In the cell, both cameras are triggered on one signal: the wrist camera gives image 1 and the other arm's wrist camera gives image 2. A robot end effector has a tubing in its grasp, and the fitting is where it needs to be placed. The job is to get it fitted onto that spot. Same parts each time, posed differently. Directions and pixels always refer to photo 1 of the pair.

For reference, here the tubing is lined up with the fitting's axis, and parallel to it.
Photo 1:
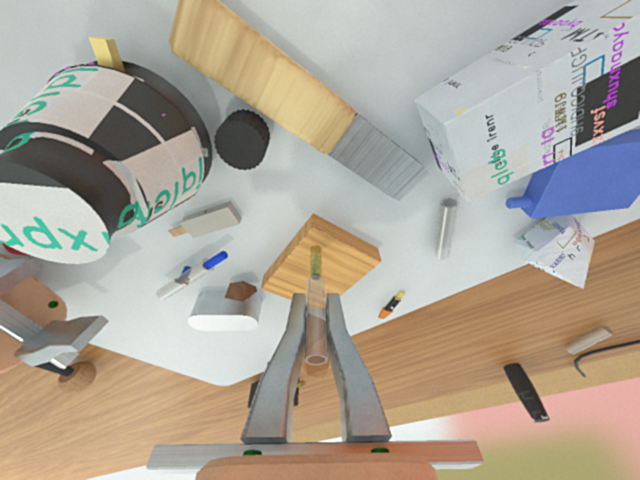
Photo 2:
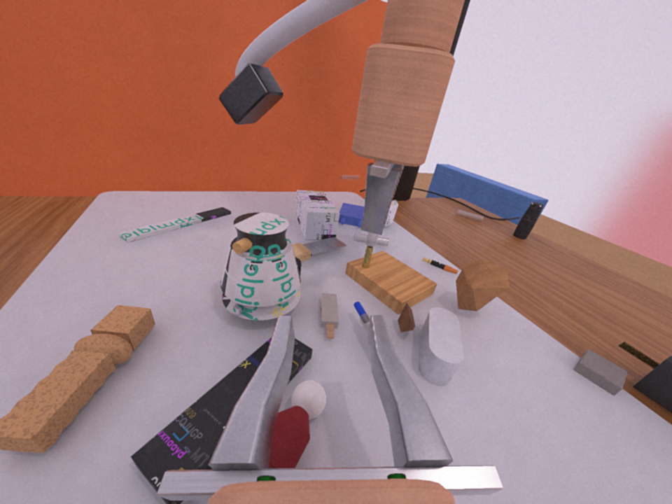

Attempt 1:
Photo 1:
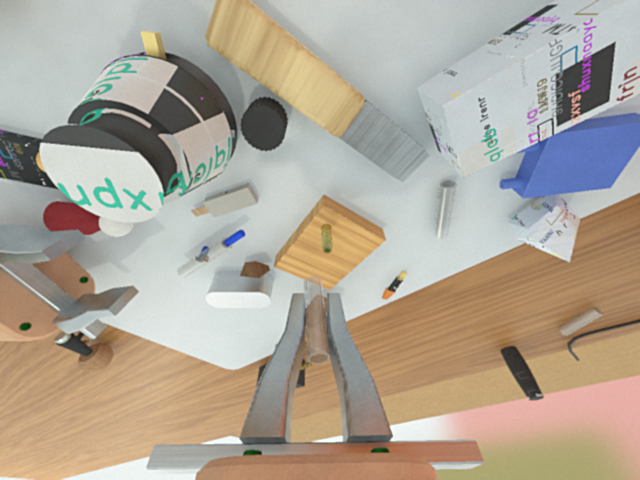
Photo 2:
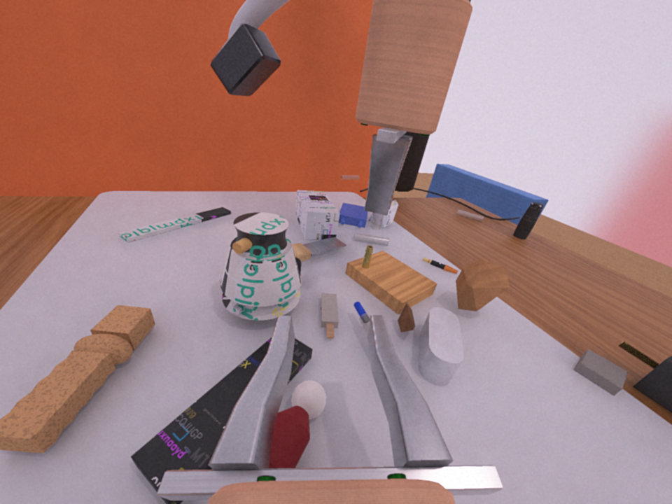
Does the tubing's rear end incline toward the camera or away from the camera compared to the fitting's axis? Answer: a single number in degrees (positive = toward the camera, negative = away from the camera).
3
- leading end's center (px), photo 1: [312, 281]
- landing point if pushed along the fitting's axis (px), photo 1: [313, 252]
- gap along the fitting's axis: 22.9 mm

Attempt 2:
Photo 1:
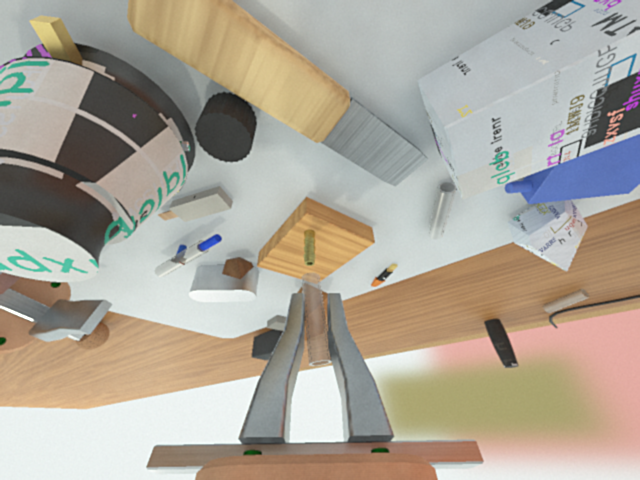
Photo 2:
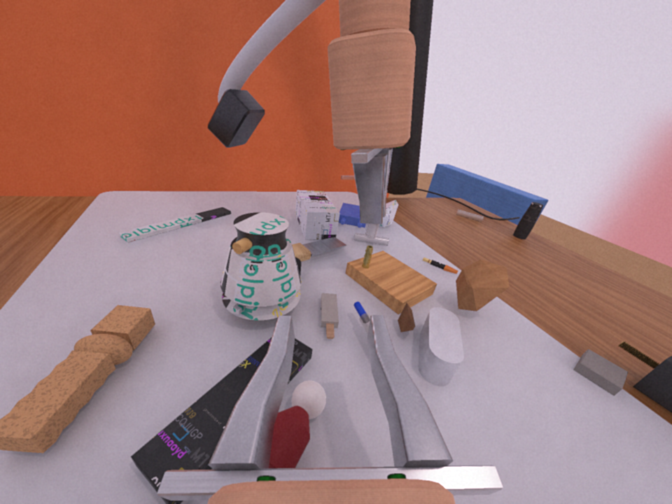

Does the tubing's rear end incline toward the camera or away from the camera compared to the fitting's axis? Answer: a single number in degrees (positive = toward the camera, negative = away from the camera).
0
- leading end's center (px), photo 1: [310, 276]
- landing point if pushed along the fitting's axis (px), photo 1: [310, 261]
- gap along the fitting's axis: 9.5 mm

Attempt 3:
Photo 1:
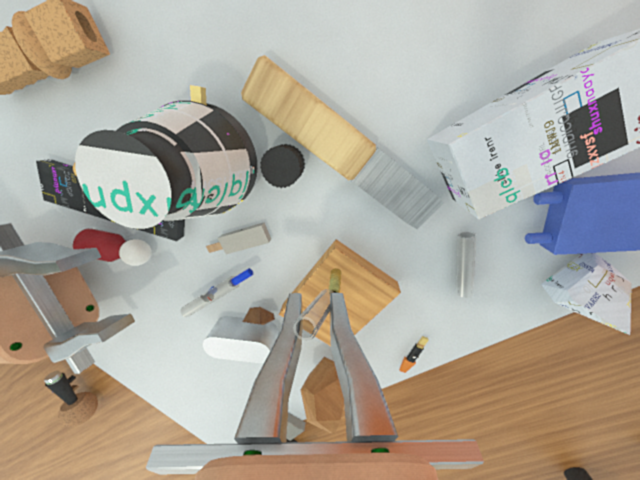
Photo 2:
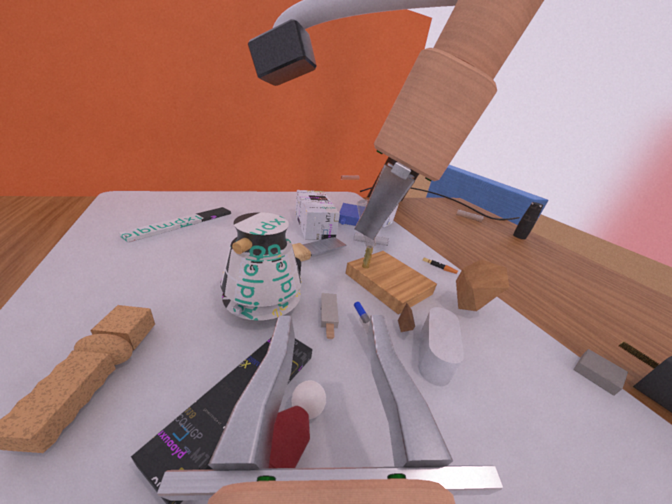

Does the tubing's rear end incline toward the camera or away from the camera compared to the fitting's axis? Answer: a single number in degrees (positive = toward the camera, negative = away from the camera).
20
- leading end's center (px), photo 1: [327, 297]
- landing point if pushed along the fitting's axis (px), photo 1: [328, 294]
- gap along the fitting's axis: 3.3 mm
